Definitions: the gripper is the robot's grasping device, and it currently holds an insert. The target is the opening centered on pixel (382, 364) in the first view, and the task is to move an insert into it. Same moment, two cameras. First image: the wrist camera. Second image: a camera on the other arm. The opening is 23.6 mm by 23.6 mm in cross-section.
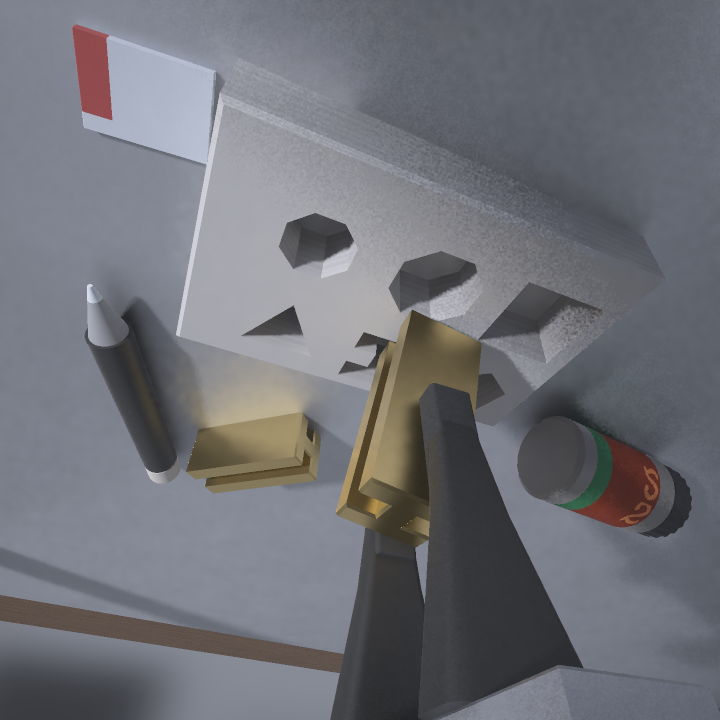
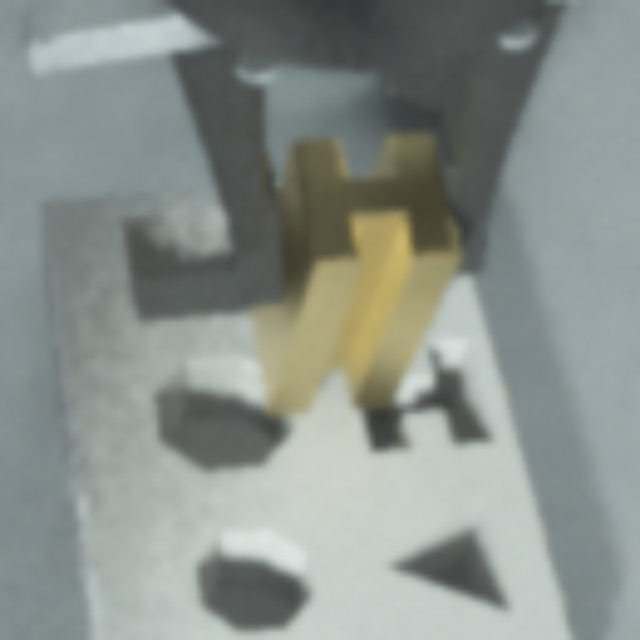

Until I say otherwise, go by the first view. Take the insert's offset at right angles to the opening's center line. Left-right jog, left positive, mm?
15.0 mm
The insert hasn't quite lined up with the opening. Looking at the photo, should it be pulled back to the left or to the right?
It should be pulled back to the left.
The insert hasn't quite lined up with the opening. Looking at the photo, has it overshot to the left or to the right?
It has overshot to the right.
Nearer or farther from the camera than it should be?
nearer
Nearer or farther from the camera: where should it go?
farther
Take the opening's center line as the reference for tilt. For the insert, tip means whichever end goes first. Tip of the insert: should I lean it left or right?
Left.
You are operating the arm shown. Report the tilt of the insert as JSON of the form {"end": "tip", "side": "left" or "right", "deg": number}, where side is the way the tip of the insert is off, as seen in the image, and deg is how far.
{"end": "tip", "side": "right", "deg": 10}
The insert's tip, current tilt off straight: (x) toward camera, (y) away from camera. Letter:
y
